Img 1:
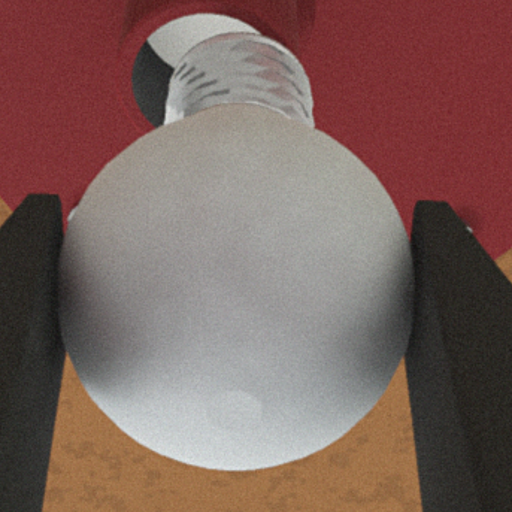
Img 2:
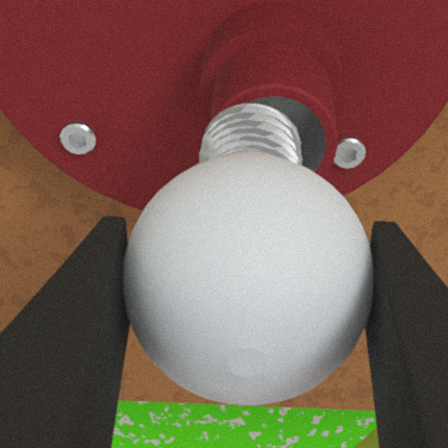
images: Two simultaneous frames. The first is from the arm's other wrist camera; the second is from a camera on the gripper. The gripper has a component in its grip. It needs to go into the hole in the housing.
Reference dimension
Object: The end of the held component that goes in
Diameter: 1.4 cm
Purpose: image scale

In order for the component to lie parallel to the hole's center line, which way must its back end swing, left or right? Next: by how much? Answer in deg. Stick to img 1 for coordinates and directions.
0°
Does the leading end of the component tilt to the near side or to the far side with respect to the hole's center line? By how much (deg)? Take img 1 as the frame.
0°
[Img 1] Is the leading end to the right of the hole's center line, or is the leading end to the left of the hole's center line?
Right
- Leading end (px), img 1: [239, 92]
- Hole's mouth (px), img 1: [207, 82]
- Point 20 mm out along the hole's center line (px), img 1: [201, 199]
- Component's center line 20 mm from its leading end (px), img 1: [237, 210]
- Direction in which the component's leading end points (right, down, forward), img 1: [-0.01, -0.61, 0.79]
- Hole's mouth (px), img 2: [273, 144]
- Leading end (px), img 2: [250, 145]
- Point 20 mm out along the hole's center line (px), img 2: [275, 223]
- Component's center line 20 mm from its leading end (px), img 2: [249, 225]
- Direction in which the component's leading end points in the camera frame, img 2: [-0.01, -0.59, 0.81]
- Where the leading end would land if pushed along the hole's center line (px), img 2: [250, 141]
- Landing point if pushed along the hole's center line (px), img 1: [239, 86]
